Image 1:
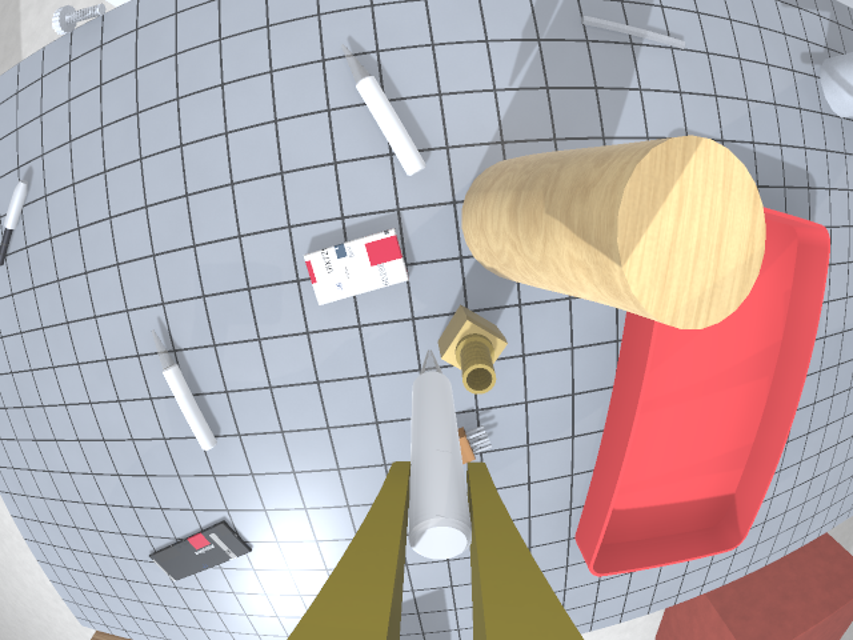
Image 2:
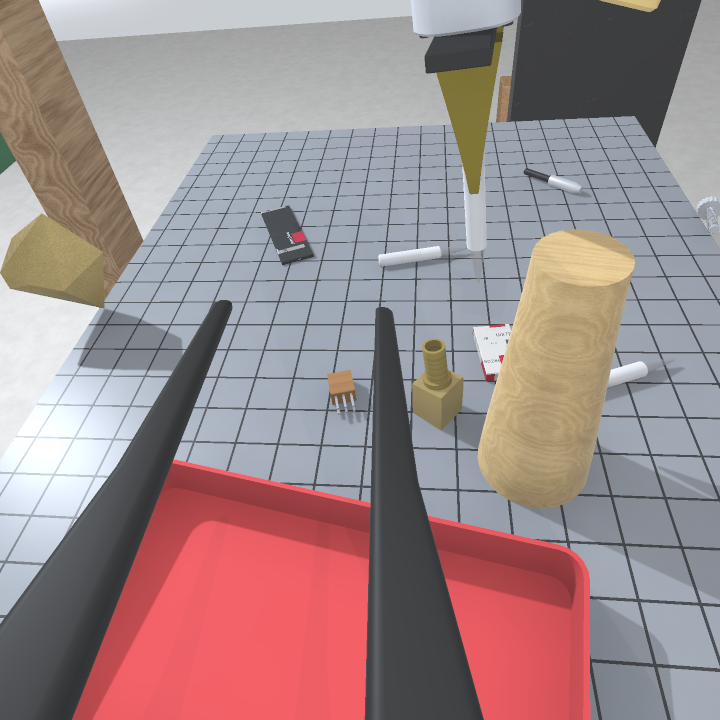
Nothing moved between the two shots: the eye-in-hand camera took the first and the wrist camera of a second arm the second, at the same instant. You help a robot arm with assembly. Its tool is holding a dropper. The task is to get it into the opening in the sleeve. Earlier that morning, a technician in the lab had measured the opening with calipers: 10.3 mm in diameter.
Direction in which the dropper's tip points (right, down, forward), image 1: [-0.02, -0.33, 0.94]
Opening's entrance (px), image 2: x=433, y=345
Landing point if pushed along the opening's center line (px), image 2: x=480, y=325
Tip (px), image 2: x=478, y=282
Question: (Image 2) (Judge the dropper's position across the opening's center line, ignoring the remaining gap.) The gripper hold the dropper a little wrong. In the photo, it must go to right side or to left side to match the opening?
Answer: Left side
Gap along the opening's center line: 30.3 mm
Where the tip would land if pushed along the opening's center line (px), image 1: x=431, y=319
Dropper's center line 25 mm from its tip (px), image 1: x=432, y=391
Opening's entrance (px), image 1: x=479, y=379
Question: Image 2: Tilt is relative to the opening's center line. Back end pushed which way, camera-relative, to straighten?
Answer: Away from the camera.
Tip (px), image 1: x=429, y=352
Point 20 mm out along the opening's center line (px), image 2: x=430, y=318
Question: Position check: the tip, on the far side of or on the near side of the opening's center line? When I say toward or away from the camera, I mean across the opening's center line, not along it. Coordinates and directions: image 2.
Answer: Far side
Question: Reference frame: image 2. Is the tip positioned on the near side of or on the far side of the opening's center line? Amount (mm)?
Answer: 15.2 mm to the far side
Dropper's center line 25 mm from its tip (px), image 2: x=476, y=243
